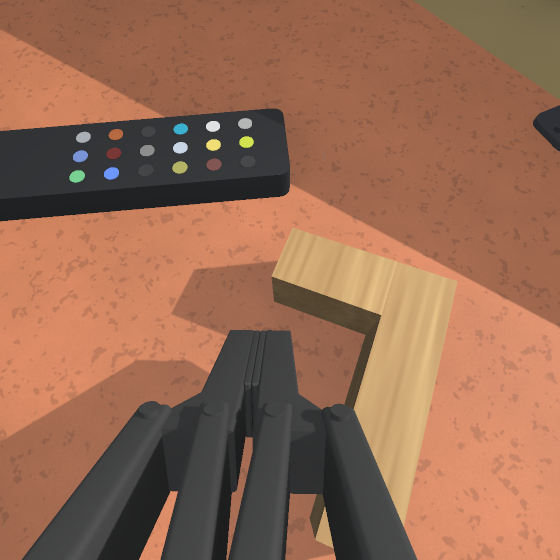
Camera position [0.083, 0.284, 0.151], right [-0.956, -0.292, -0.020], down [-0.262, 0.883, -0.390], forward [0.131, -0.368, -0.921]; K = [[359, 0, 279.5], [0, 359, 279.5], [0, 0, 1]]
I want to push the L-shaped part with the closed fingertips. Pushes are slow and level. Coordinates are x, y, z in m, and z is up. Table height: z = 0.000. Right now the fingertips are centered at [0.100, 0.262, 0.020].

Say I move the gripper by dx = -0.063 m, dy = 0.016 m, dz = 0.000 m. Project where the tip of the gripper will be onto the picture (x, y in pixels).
[429, 454]

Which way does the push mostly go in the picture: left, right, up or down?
right

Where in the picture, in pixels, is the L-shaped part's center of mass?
[366, 359]

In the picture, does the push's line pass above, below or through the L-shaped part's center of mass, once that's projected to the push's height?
Below it

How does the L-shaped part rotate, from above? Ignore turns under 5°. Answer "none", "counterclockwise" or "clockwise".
counterclockwise
